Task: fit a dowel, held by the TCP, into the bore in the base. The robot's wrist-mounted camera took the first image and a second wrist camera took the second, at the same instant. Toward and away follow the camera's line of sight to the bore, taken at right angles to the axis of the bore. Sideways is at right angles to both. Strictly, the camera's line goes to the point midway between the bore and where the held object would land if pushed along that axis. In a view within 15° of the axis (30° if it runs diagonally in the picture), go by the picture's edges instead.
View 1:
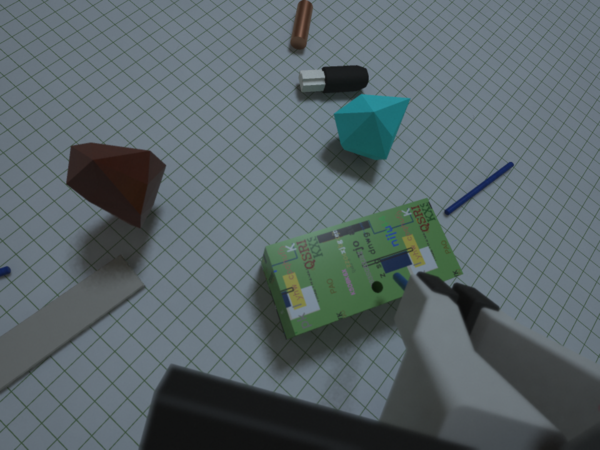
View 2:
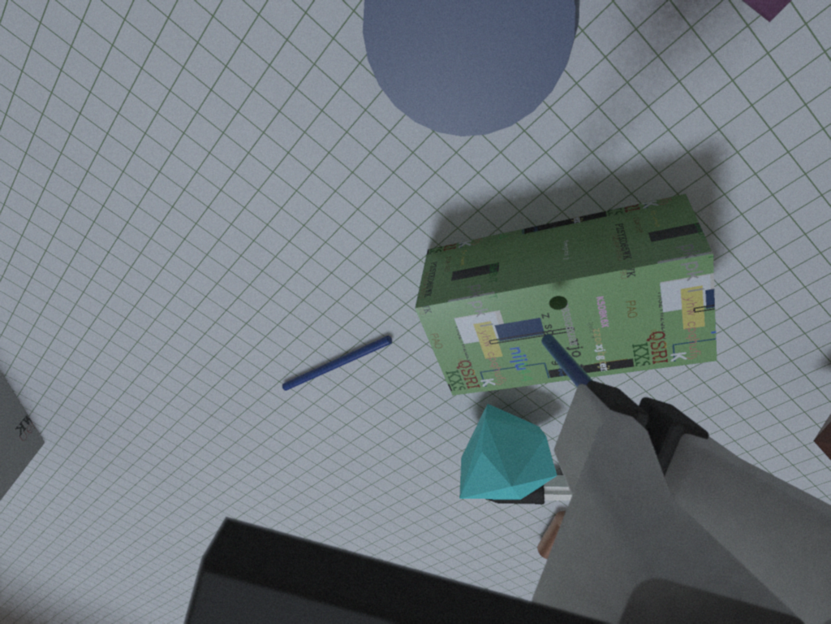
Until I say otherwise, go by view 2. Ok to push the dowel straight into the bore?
No. Tilt the dowel's rear end 15 deg left and 22 deg farther from the camera, pivoting on its tip. Shift the dowel 4 mm right and 1 mm closer to the camera. Then slide it straight in.
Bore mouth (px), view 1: (377, 287)
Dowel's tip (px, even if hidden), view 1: (397, 276)
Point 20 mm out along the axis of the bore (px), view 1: (393, 278)
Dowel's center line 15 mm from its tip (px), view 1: (405, 284)
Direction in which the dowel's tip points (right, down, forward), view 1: [0.03, -0.09, 1.00]
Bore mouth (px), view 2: (558, 302)
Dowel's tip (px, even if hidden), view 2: (547, 340)
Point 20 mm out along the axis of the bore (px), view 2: (561, 346)
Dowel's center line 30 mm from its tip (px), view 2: (580, 379)
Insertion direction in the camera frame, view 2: [0.14, -0.64, 0.76]
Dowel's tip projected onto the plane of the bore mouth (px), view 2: (545, 306)
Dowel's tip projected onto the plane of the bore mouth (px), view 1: (384, 283)
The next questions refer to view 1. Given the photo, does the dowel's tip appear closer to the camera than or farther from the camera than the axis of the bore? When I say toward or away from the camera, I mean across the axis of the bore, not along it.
Farther
